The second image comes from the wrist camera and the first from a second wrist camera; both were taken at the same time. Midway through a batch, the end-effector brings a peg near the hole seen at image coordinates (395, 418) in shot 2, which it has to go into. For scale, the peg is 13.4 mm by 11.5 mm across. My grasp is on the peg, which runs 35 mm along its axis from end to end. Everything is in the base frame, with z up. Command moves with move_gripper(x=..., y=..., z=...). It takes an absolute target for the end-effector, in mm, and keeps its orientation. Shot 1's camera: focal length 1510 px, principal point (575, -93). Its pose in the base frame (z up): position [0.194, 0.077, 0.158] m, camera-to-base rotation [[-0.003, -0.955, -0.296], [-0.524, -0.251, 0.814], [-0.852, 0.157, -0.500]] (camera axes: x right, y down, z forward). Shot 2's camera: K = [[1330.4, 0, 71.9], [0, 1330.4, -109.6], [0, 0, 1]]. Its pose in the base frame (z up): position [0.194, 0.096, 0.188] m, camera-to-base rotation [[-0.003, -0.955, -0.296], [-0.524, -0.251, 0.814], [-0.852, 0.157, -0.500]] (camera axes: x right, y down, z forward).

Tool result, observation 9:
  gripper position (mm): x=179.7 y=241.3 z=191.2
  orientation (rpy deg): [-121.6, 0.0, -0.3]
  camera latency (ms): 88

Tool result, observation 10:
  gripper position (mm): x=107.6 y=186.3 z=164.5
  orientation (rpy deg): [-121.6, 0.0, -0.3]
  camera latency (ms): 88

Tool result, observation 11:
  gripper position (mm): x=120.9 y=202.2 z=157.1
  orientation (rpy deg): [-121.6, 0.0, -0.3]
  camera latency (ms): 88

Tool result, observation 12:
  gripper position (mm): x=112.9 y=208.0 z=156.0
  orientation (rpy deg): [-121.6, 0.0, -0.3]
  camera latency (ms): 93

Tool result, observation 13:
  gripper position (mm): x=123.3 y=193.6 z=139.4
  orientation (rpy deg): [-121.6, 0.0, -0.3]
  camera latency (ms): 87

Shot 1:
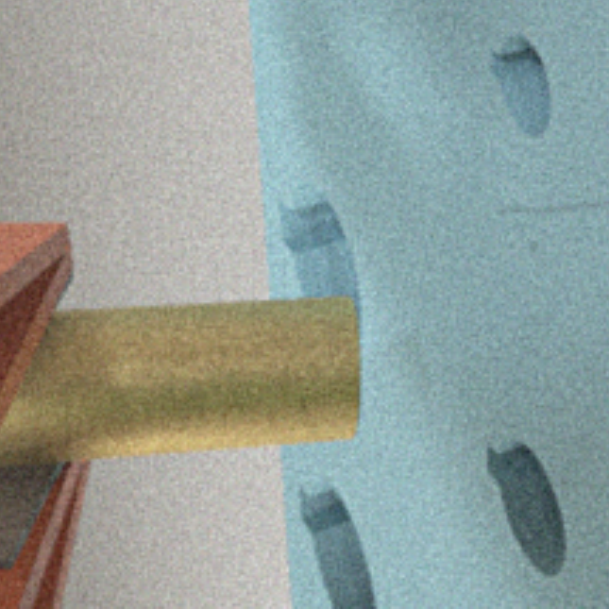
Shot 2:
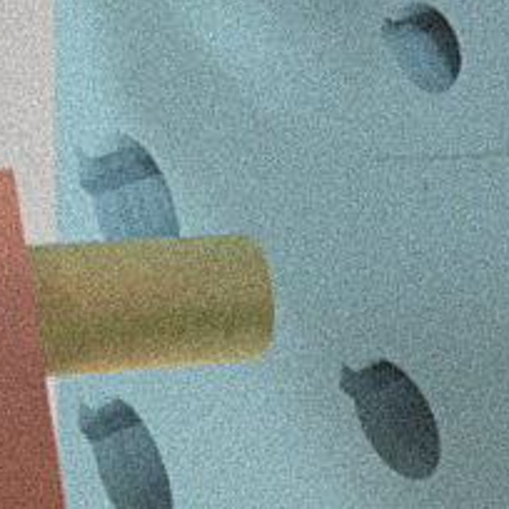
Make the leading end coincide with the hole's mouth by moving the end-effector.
move_gripper(x=109.4, y=185.8, z=126.9)

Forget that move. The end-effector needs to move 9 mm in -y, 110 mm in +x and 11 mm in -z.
move_gripper(x=233.3, y=184.6, z=128.4)

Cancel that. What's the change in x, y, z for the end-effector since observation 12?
x=10.4 y=-14.4 z=-16.6

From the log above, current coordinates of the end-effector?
x=123.3 y=193.6 z=139.4
